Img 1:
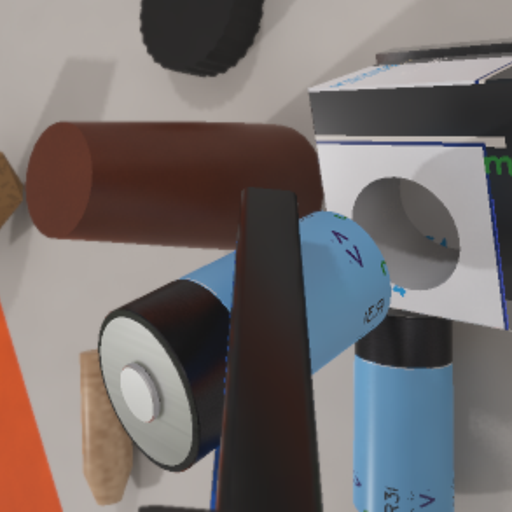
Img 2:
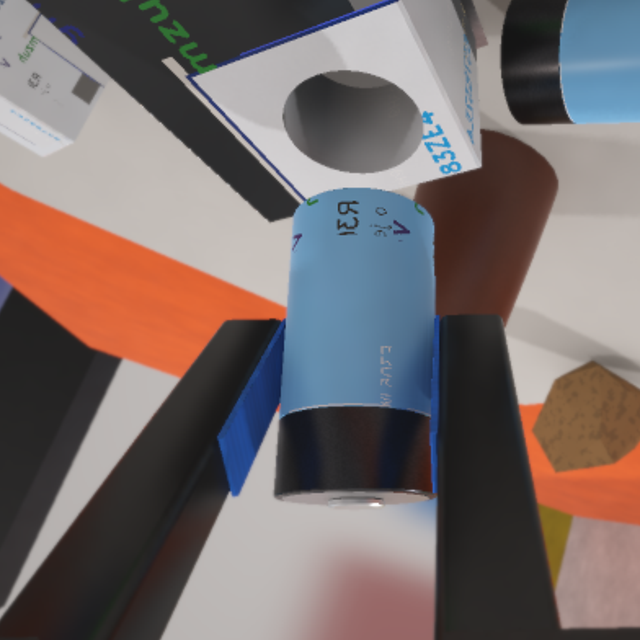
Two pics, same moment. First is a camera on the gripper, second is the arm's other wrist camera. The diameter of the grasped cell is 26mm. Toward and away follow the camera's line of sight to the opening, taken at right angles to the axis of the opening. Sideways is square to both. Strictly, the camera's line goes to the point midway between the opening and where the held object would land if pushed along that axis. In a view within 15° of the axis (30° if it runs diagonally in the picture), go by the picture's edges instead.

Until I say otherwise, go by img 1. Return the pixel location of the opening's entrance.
[402, 233]
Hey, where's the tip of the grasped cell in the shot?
[339, 270]
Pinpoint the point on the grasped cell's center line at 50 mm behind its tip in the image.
[143, 390]
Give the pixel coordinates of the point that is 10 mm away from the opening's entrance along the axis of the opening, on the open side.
[381, 251]
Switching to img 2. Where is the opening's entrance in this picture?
[354, 127]
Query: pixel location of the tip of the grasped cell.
[364, 225]
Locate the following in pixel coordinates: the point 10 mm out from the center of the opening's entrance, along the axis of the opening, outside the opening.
[351, 168]
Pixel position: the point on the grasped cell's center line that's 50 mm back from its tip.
[356, 499]
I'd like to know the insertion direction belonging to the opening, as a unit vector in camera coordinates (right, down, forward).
[-0.02, -0.92, 0.40]
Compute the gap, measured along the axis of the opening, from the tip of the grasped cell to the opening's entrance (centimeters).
2.0 cm
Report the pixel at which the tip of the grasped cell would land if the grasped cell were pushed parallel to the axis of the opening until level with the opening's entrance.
[368, 141]
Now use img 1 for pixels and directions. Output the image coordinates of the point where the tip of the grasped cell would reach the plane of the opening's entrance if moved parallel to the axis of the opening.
[385, 234]
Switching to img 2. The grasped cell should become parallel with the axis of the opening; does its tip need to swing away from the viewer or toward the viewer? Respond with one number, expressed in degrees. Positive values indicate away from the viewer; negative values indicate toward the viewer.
5
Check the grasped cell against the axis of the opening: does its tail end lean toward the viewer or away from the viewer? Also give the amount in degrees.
Away, 5 degrees
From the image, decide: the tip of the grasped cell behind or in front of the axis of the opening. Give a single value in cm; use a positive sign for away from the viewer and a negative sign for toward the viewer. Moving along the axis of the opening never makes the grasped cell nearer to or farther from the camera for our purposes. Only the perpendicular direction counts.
0.4
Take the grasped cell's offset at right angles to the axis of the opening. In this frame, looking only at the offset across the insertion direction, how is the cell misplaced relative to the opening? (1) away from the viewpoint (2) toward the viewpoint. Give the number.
1
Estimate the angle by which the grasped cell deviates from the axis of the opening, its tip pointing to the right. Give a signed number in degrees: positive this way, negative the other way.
-1
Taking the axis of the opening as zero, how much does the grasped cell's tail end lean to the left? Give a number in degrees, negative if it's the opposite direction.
-1
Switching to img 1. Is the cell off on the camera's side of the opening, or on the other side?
the other side
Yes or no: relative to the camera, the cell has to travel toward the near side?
Yes
